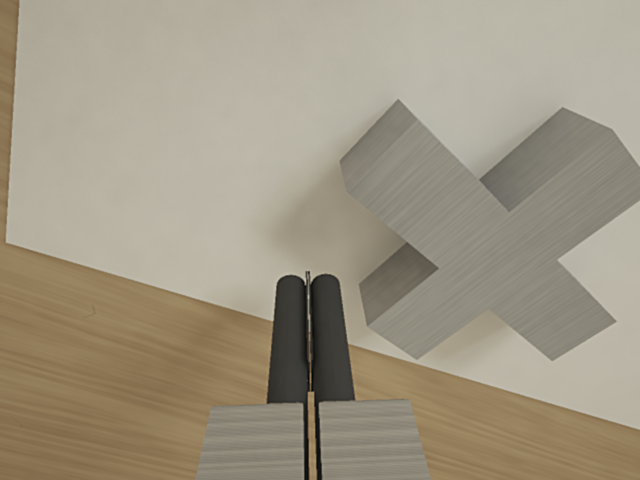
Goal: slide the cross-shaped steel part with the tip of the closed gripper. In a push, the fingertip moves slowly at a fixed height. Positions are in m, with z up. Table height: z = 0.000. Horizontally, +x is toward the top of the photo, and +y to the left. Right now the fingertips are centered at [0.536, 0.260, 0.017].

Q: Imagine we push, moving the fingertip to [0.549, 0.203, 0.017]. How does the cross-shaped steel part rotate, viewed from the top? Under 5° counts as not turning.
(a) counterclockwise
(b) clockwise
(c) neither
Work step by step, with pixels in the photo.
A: The push goes from [308, 285] to [486, 250].
In the photo, it goes mostly right.
The center of mass is at [483, 244]. Projected to the push's height, it's at [489, 252].
The push's line passes through the center of mass.
Pushing right, through the center of mass, slides it with almost no turn.
Answer: c
